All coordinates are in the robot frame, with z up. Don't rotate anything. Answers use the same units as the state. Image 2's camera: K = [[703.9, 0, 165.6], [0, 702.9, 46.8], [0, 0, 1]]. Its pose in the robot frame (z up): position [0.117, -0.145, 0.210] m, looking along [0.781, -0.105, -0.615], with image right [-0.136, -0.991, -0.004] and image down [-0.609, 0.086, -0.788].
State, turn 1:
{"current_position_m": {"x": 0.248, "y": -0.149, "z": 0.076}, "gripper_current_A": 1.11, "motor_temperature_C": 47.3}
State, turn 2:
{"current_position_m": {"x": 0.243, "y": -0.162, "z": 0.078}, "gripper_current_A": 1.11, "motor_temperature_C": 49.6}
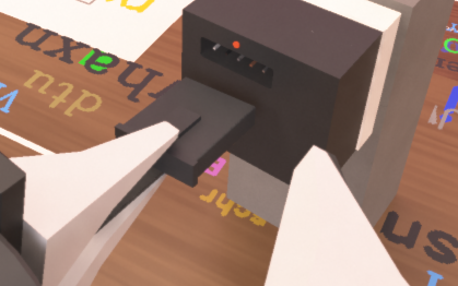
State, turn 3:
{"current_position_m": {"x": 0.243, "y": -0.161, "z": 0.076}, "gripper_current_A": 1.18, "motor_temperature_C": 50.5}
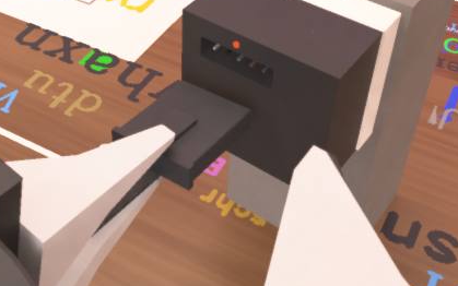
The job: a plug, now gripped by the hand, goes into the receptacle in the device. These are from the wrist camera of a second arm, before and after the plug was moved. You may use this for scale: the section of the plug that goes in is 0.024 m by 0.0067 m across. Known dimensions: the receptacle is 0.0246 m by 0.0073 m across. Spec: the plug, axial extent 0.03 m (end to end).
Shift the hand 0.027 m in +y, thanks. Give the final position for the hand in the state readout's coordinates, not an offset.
{"x": 0.243, "y": -0.134, "z": 0.076}
